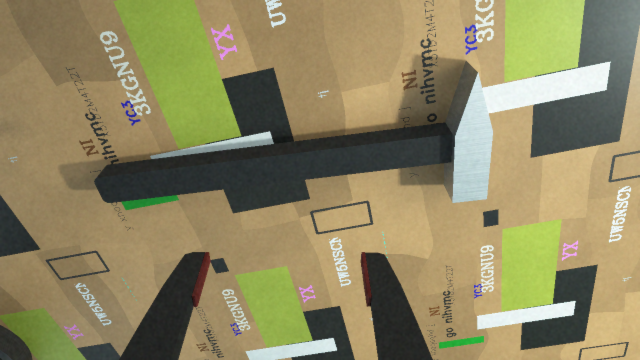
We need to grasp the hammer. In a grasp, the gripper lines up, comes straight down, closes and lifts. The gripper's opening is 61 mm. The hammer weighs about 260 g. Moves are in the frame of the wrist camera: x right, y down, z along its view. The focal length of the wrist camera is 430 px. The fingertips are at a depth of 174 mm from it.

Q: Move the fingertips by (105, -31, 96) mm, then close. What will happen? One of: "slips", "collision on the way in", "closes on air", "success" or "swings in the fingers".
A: success

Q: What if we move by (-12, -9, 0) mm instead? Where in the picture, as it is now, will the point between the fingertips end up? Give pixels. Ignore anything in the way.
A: (257, 234)

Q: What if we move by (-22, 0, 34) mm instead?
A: (245, 243)

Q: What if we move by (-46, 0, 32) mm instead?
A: (195, 244)

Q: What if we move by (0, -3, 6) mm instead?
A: (286, 246)

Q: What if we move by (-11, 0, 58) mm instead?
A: (273, 237)

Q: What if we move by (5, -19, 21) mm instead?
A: (300, 205)

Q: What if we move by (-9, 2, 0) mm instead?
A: (262, 260)
